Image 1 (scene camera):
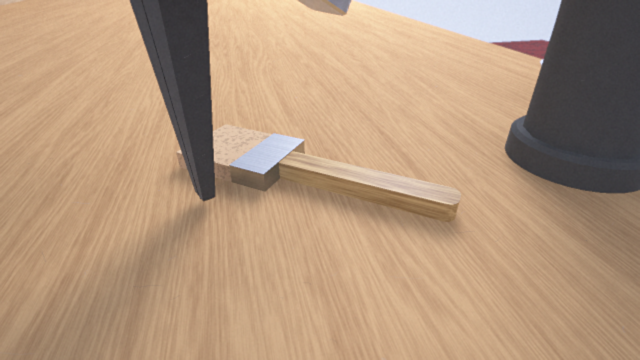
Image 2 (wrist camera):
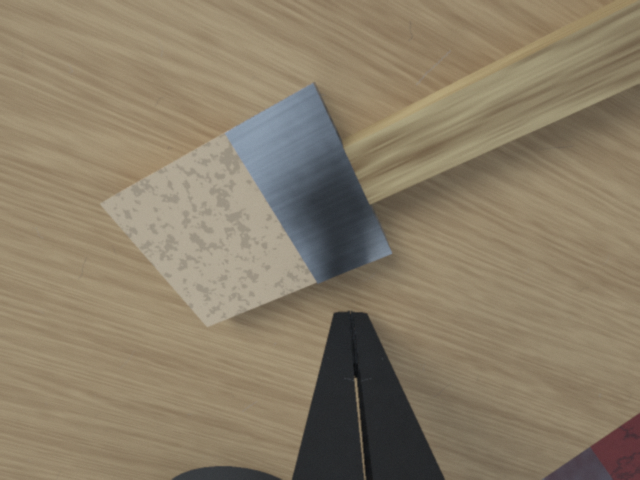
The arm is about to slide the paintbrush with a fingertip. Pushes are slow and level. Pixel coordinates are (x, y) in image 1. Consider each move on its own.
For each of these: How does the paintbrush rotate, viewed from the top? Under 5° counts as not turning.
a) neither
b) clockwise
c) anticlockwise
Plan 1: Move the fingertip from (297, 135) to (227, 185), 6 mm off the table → c
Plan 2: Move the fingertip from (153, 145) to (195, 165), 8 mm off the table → c
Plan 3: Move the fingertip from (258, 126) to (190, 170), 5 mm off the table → c
